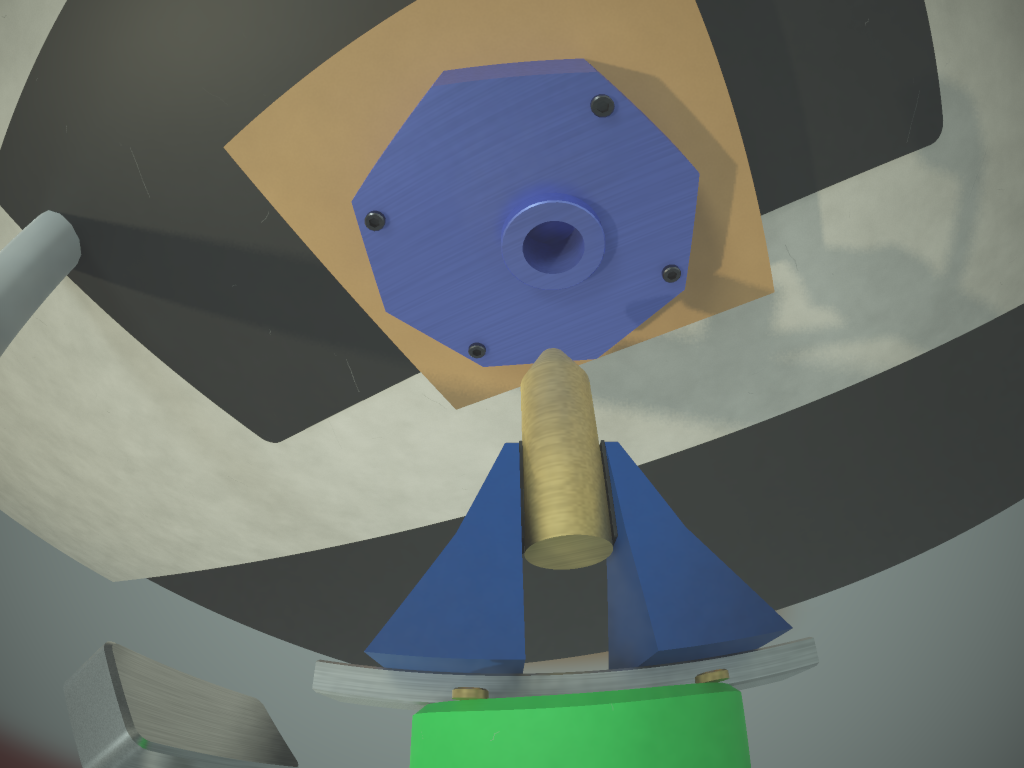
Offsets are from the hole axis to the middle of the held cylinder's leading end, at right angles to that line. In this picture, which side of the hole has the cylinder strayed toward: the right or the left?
It has strayed toward the left.
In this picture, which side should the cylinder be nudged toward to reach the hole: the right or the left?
It should be nudged toward the right.
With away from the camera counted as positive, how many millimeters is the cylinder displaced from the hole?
18.0 mm
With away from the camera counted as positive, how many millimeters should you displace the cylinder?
-18.0 mm
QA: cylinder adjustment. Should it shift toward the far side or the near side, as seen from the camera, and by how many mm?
Near side, 18.0 mm
